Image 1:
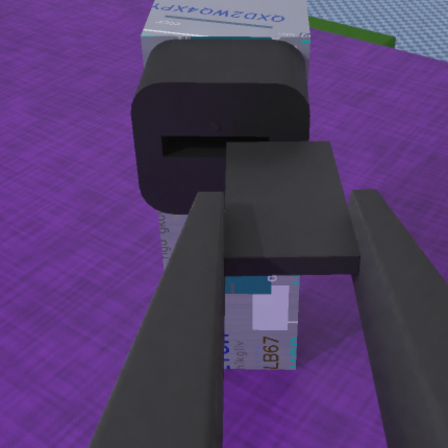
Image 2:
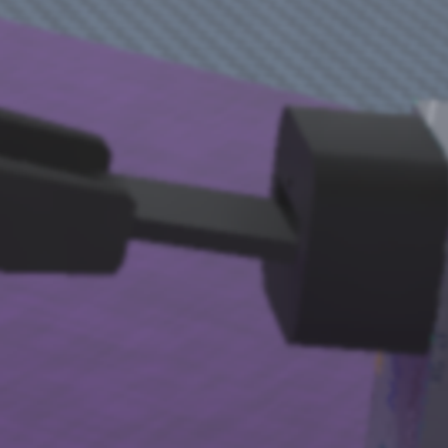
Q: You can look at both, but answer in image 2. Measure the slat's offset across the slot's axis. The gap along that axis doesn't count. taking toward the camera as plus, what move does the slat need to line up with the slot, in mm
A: -14.8 mm
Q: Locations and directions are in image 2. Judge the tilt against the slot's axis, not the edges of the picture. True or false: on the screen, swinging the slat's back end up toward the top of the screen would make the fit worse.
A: True
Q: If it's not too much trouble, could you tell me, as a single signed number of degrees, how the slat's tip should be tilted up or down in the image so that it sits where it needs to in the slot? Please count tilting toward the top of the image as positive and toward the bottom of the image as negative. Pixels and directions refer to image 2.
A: +4.1°
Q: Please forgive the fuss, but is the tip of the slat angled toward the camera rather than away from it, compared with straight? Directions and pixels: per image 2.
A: No
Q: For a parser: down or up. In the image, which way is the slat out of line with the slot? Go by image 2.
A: down
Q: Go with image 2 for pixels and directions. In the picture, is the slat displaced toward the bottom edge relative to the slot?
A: Yes
